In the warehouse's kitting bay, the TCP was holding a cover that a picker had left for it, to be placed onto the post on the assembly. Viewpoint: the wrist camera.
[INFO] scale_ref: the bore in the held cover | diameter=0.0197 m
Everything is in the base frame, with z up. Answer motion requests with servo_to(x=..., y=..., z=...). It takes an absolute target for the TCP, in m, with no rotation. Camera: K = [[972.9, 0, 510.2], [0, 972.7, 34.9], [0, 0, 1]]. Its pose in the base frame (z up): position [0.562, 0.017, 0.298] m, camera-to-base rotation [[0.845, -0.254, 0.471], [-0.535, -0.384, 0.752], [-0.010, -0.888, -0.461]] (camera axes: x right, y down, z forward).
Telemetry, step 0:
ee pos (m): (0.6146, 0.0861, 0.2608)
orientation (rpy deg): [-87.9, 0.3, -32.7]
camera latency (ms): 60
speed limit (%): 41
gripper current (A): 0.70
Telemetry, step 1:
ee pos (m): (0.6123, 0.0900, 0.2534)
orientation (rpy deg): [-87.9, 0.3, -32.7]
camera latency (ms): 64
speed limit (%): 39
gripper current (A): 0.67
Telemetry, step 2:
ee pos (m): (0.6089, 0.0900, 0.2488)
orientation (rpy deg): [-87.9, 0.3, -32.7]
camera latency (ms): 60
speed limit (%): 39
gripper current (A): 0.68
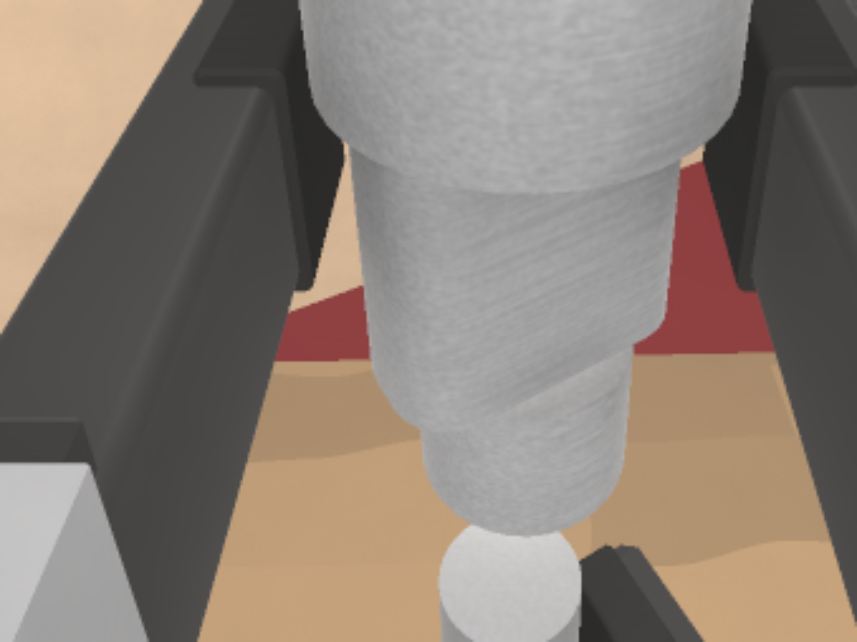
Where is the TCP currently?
(0.6089, 0.0900, 0.2488)

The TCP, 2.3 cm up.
servo_to(x=0.6089, y=0.0900, z=0.2718)

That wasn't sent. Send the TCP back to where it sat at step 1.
servo_to(x=0.6123, y=0.0900, z=0.2534)
